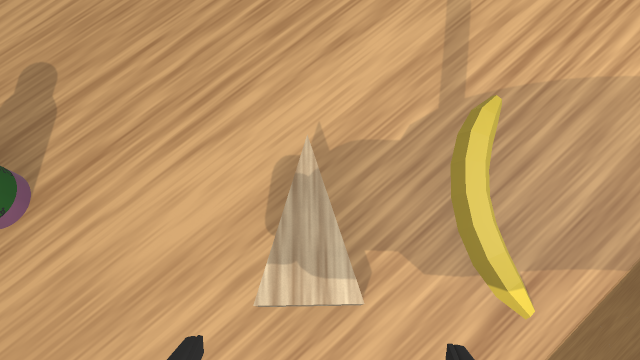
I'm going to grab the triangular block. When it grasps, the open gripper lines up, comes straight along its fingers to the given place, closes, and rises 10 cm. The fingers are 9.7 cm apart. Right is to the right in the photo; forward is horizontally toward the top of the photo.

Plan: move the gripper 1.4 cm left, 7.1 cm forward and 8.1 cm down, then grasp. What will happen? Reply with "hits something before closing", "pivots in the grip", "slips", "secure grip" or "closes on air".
slips

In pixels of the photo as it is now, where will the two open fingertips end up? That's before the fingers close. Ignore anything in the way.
[225, 216] and [379, 221]

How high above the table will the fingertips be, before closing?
3.1 cm
